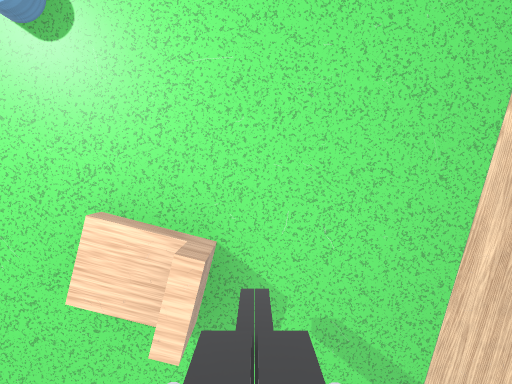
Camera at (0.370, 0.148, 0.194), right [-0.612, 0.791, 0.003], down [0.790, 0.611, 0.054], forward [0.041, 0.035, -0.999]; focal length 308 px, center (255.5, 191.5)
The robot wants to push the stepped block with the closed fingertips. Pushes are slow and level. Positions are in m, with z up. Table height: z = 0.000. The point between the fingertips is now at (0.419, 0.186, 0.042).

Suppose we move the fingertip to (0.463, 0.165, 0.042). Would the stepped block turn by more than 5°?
Yes

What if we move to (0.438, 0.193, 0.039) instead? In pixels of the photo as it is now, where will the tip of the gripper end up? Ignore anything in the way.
(242, 333)
